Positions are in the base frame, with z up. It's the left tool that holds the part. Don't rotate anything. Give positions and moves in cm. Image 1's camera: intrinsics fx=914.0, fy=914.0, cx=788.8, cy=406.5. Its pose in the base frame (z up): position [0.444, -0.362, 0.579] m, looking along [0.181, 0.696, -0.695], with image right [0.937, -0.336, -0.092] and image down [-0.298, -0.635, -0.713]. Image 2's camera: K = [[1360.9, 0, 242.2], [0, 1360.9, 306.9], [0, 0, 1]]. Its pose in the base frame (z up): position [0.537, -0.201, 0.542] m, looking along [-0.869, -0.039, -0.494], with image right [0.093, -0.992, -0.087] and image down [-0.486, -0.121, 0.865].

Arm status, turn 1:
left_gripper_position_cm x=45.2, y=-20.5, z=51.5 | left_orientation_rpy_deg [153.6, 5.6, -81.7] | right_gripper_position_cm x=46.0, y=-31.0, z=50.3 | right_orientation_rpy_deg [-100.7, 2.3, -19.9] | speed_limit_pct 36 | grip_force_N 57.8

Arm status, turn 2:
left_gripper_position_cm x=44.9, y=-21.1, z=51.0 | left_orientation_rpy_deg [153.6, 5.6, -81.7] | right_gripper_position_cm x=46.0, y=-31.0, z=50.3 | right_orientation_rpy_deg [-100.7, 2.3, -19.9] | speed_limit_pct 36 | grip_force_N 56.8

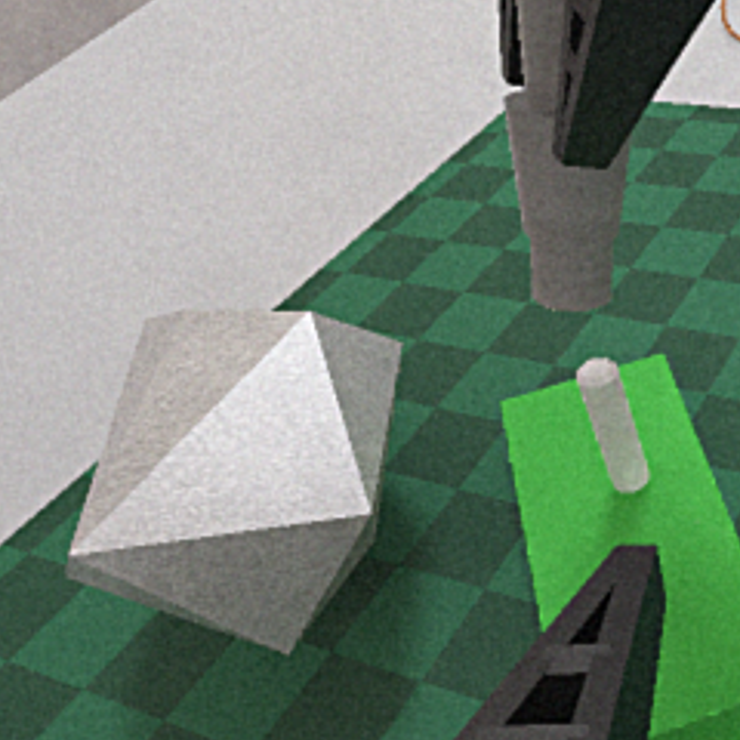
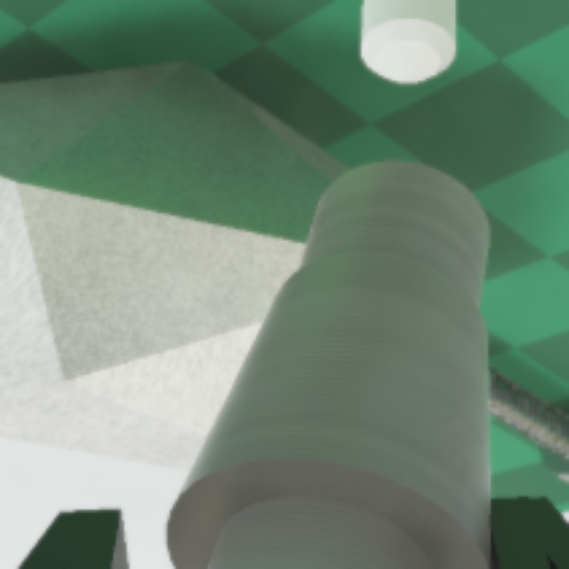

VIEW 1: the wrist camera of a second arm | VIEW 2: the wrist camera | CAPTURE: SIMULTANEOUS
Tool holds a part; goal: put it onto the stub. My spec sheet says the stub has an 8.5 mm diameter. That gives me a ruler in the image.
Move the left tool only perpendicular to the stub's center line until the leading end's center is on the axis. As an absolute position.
x=44.9, y=-21.1, z=51.0

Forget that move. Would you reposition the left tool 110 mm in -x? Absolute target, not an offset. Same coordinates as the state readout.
x=33.9, y=-21.1, z=51.0
